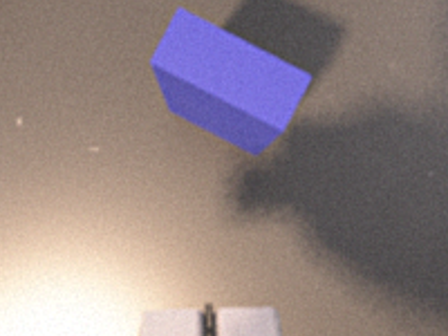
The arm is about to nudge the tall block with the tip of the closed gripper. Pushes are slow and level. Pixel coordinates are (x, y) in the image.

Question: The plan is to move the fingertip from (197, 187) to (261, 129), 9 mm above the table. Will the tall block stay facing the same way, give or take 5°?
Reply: No.
